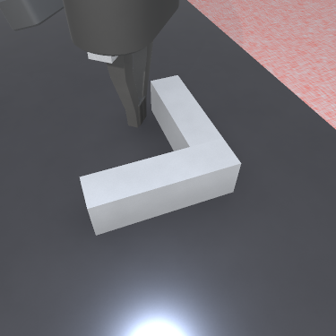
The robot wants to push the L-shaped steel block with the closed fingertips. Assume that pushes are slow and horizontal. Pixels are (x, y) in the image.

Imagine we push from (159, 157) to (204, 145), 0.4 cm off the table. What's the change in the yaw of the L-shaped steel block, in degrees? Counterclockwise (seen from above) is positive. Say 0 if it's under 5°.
-23
